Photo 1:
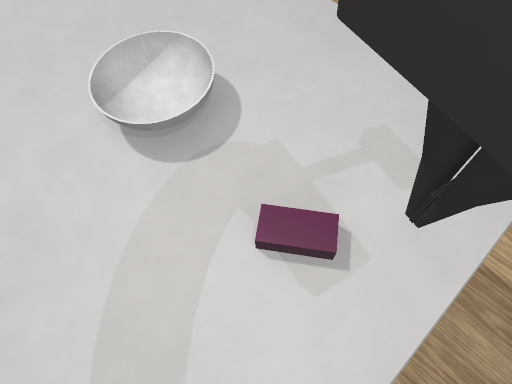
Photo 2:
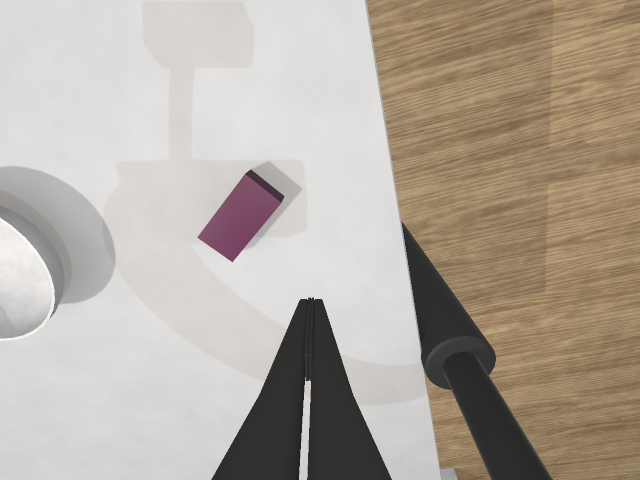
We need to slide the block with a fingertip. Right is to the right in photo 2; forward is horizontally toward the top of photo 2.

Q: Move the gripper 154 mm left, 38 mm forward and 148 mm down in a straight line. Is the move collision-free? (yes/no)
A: yes
